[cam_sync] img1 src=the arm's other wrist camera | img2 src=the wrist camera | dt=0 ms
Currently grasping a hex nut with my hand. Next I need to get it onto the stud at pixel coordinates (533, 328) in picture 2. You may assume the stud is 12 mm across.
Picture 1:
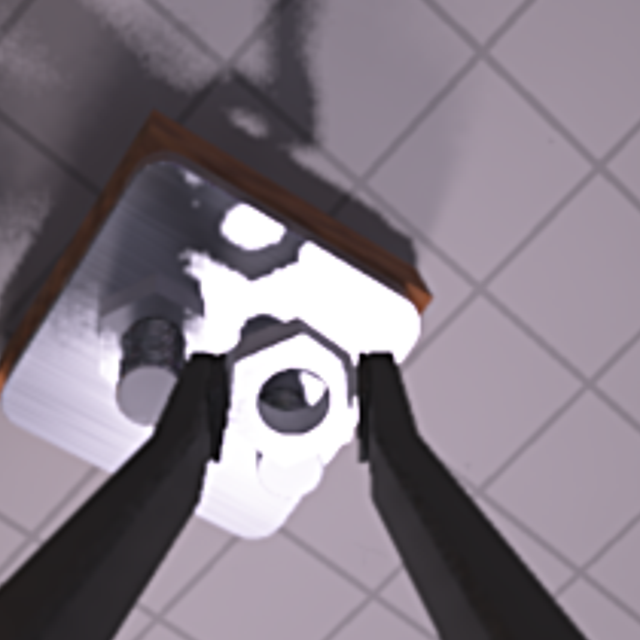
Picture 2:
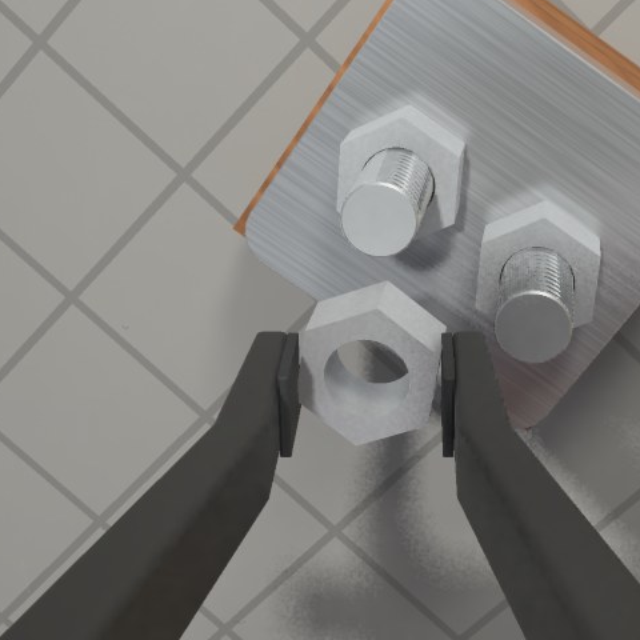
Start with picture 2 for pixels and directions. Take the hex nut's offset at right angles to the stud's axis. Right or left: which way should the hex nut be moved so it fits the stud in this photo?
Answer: right

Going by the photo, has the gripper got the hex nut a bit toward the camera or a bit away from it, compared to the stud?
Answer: A bit away from the camera, 7.8 mm.

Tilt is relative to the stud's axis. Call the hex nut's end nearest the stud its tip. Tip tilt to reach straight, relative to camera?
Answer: 3.0° away from the camera.
